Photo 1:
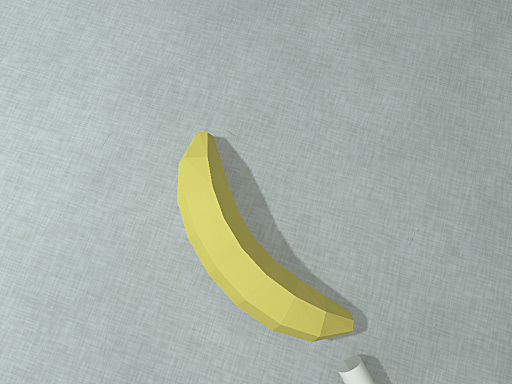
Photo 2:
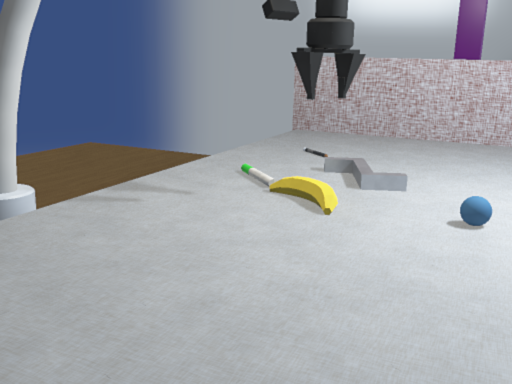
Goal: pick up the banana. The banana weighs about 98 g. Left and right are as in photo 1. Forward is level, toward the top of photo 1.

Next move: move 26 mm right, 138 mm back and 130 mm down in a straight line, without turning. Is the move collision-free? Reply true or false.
true
